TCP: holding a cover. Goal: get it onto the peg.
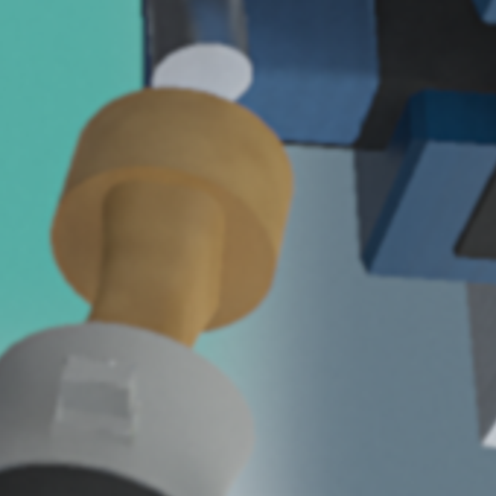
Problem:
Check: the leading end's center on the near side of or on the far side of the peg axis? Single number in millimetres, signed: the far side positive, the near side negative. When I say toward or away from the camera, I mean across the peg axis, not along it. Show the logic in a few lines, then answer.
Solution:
Leading end at (183,172), peg at (202,78)
Gap along the axis ≈ 9.0 mm
Pushed straight on, it lands at (175,78)
Its miss has a component of 2.9 px to the near side
Scale that way ≈ 8.36 px/mm
Offset = 2.9 / 8.36 = 0.3 mm
Final answer: -0.3

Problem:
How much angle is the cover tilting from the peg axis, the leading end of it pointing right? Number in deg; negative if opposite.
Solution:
+14

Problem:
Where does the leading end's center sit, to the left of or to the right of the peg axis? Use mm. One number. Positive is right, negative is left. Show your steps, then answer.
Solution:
Leading end at (183,172), peg at (202,78)
Gap along the axis ≈ 9.0 mm
Pushed straight on, it lands at (175,78)
Its miss has a component of 27.0 px left
Scale that way ≈ 12.75 px/mm
Offset = 27.0 / 12.75 = 2.1 mm
Final answer: -2.1

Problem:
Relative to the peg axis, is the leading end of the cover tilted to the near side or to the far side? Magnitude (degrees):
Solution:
12° to the far side
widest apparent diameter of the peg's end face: 99 px
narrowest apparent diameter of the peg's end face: 64 px
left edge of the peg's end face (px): (153,84)
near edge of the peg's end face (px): (199,45)
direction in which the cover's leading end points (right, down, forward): [0.23, -0.82, 0.52]
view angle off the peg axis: 51°
